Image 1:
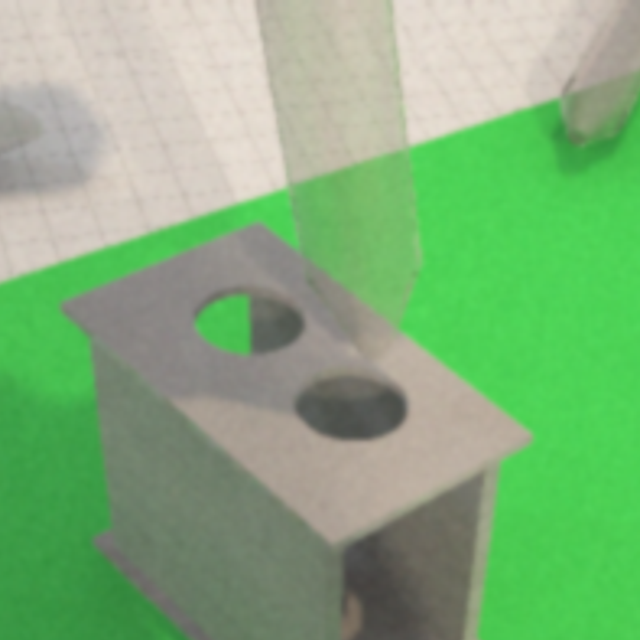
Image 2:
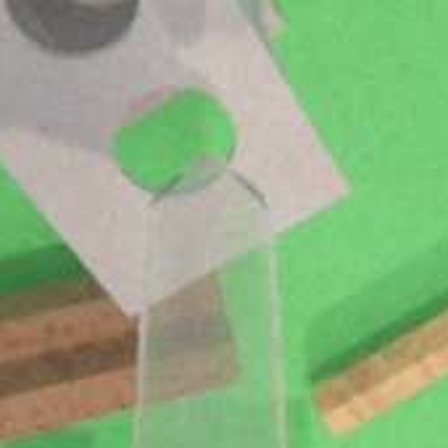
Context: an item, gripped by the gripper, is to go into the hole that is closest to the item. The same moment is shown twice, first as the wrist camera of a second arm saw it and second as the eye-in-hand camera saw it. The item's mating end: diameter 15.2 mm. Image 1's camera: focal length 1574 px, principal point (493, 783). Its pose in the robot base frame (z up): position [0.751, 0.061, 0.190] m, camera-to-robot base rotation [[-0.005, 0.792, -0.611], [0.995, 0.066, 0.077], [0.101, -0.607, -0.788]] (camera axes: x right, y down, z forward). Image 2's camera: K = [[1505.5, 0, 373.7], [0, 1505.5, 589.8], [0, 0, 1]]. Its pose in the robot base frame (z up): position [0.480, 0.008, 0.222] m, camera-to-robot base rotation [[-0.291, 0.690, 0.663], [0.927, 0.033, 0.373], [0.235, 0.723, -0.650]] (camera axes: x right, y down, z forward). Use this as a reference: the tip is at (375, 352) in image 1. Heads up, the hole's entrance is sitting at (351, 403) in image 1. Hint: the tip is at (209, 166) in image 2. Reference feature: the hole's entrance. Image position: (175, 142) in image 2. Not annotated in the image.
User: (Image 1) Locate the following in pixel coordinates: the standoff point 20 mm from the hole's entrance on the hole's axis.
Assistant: (356, 279)
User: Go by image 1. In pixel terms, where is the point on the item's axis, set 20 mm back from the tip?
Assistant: (356, 221)
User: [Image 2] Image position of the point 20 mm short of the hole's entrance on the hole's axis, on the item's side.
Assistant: (199, 230)
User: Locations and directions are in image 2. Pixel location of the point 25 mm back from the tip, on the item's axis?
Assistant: (209, 280)
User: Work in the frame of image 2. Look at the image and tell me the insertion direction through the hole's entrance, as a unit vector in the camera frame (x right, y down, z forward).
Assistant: [-0.24, -0.72, 0.65]
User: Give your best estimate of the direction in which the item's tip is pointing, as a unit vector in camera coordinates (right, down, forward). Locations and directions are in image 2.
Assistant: [-0.08, -0.72, 0.69]
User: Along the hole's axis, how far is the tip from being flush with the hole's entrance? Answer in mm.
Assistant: 7.6 mm
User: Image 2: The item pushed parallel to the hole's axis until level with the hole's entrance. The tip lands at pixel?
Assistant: (199, 134)
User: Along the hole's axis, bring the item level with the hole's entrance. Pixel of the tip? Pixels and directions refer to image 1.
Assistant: (373, 397)
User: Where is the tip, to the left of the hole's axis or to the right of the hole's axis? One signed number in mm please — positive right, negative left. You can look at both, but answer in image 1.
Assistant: 2.9
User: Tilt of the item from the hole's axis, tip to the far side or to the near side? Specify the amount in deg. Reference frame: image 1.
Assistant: 0.4 degrees to the far side
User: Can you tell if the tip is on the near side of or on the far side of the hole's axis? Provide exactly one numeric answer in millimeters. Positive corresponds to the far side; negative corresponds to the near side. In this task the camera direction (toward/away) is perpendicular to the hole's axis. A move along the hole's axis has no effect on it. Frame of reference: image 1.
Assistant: 1.6
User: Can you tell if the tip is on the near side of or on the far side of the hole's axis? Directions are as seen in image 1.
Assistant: Far side
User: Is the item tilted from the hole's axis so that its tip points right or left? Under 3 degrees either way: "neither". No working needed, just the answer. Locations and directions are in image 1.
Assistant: Right
